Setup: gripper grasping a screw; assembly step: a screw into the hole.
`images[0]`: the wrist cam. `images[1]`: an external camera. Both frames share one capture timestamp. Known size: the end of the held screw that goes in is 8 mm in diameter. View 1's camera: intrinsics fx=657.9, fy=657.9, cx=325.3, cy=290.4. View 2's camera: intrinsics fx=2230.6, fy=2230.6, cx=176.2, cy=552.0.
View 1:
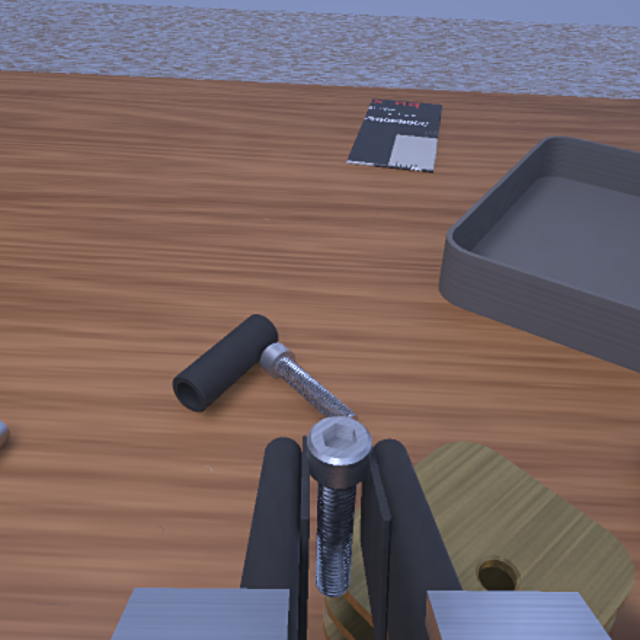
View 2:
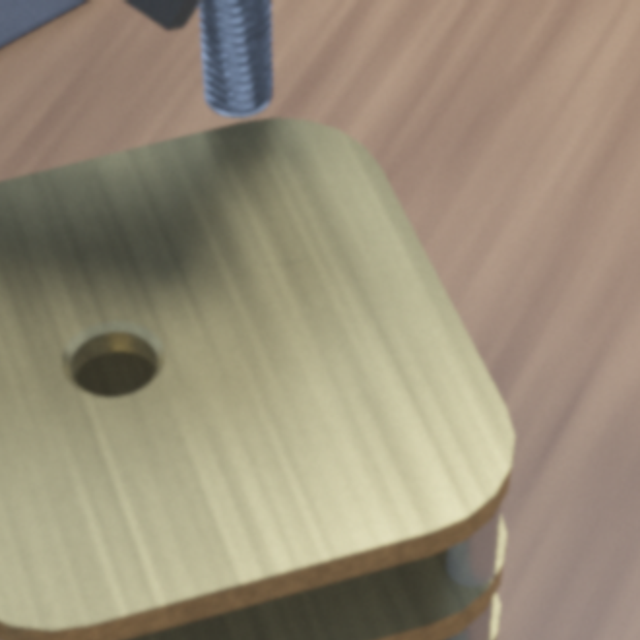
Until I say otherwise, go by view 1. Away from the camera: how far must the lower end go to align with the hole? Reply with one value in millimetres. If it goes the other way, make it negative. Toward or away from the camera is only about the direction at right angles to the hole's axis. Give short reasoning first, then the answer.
View 1: lower end at (332, 582), hole at (498, 575)
View 2: lower end at (238, 96), hole at (113, 359)
Let g be the gap along the axis, d the offset away from view 1's camera, and s the offset to the right in view 1
s ≈ -36.6 mm
In view 1 it looks -16.1 mm out along the axis: 0.58 g + 0.8 d + 0.15 s = -16.1
In view 2 it looks 27.1 mm out along the axis: 0.68 g - 0.55 d - 0.49 s = 27.1
Solving: g = 1.7 mm, d = -14.5 mm
Answer: 14.5

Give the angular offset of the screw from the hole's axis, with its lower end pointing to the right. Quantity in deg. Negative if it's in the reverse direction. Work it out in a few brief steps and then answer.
Lower end at (332, 582)
30 mm back along its center line: (336, 496)
If it were straight, that would be at (338, 497)
The difference has a component of 2.0 px to the left
At about 4.9 px/mm, that's 2.0 / 4.9 = 0.4 mm
Its rear end leans asin(0.4 / 30) = 1° that way, so its lower end points to the right
Answer: 1

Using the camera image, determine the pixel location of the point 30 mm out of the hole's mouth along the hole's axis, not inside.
(524, 491)

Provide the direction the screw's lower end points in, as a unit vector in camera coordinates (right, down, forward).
[-0.02, 0.83, 0.55]

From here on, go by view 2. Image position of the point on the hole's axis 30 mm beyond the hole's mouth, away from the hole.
(85, 135)

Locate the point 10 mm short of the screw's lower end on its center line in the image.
(236, 24)

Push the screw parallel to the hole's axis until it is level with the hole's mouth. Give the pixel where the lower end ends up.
(239, 109)

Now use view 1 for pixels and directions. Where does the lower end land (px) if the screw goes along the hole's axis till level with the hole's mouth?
(332, 587)
